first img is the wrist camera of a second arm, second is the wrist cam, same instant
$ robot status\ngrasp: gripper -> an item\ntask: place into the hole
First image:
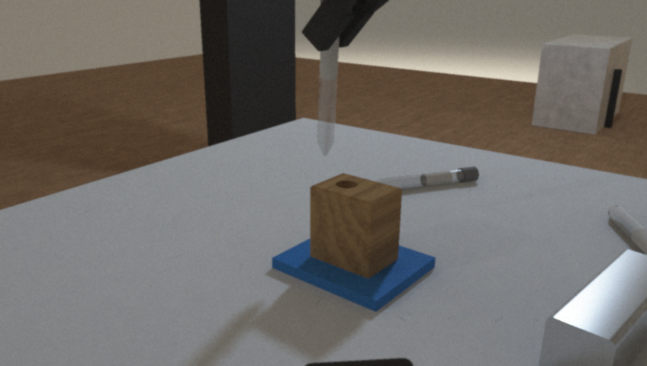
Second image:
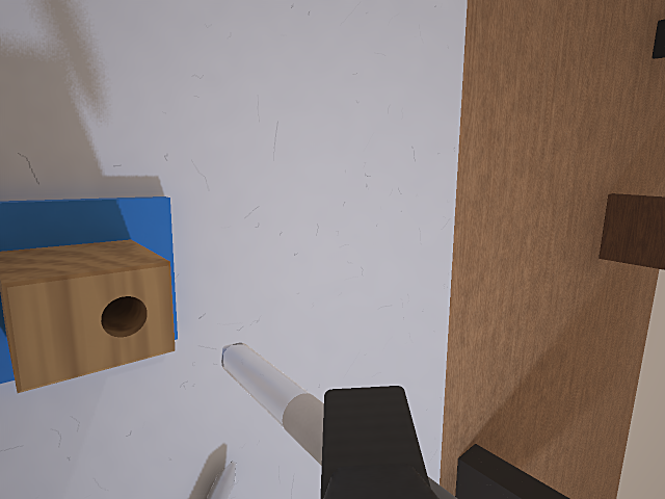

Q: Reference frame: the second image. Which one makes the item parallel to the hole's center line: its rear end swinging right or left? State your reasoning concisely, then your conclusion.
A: Leading end at (226, 348)
50 mm back along its center line: (318, 429)
If it were straight, that would be at (333, 432)
The difference has a component of 15.7 px left
At about 4.26 px/mm, that's 15.7 / 4.26 = 3.7 mm
Its rear end leans asin(3.7 / 50) = 4° that way, so its leading end points right
=> right

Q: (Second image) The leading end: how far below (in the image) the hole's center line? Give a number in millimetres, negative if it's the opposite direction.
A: +14.8

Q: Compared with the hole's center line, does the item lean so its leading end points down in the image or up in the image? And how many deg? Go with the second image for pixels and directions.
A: 3° down

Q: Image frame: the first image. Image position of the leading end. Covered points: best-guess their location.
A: (325, 155)

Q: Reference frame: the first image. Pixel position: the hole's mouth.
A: (346, 184)

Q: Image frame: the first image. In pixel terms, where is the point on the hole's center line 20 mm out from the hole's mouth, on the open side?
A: (347, 146)

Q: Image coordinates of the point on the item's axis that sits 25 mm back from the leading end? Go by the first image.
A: (326, 111)

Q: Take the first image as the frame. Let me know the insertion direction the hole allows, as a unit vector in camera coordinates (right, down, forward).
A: [-0.01, 0.94, 0.34]

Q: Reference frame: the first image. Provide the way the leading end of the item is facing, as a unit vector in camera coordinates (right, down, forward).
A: [-0.04, 0.91, 0.41]

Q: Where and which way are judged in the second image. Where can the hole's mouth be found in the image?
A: (124, 316)

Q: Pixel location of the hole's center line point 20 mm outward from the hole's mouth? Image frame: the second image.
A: (148, 342)

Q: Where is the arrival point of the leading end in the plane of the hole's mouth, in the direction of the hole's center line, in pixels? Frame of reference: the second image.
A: (215, 340)

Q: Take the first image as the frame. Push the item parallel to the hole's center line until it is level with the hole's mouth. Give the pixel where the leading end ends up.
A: (324, 167)
